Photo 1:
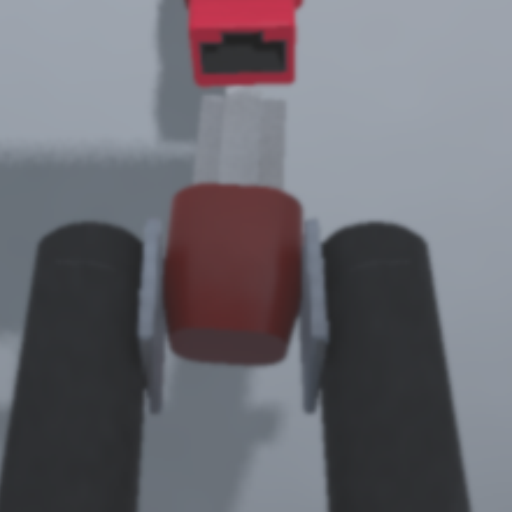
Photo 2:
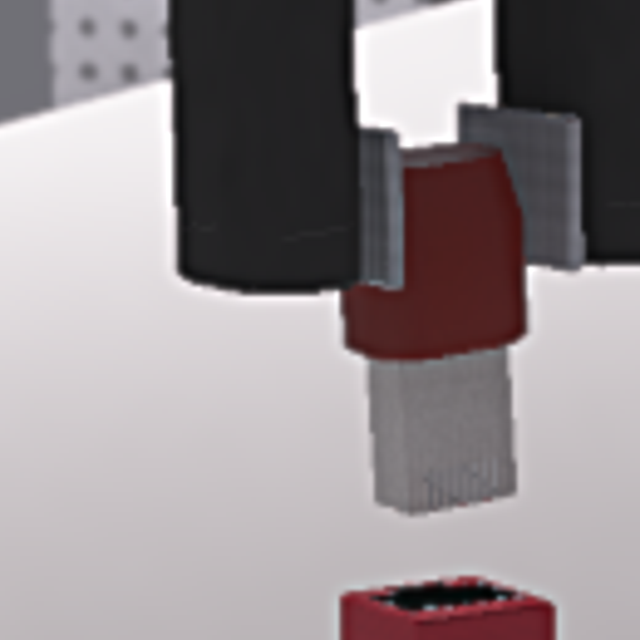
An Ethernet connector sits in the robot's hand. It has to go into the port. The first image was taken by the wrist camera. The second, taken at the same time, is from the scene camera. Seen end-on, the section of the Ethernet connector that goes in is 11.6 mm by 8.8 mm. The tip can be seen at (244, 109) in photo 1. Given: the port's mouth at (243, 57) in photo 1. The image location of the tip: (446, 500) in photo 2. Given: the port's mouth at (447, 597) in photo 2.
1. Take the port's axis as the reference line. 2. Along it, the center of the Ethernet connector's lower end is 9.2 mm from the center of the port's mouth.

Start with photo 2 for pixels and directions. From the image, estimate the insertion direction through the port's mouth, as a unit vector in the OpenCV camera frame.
[-0.01, 0.97, 0.22]

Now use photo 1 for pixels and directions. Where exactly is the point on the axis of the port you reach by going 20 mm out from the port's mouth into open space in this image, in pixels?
(245, 178)

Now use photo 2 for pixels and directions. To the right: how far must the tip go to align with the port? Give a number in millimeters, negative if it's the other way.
0.0

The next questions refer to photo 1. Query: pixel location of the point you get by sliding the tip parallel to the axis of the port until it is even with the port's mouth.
(243, 57)

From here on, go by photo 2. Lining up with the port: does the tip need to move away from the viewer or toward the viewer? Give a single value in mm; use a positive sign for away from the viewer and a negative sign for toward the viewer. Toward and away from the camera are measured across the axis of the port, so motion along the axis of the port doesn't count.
-0.1

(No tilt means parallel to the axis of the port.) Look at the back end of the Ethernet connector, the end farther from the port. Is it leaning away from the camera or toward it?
Toward it

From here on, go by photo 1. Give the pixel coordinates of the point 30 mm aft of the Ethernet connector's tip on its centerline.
(229, 324)

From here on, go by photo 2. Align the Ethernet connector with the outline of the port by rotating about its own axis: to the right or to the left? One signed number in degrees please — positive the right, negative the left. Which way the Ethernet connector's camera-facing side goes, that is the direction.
2

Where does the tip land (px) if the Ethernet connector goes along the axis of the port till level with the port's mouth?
(446, 597)

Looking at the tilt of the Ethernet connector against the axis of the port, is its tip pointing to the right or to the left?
right

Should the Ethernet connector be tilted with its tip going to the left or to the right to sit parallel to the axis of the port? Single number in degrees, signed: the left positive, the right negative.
3

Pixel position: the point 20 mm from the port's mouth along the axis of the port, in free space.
(446, 387)

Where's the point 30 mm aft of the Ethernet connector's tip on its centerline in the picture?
(426, 184)

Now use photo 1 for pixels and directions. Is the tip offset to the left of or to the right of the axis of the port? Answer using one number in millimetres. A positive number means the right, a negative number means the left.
0.0

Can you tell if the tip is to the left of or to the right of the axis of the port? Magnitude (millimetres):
0.0 mm
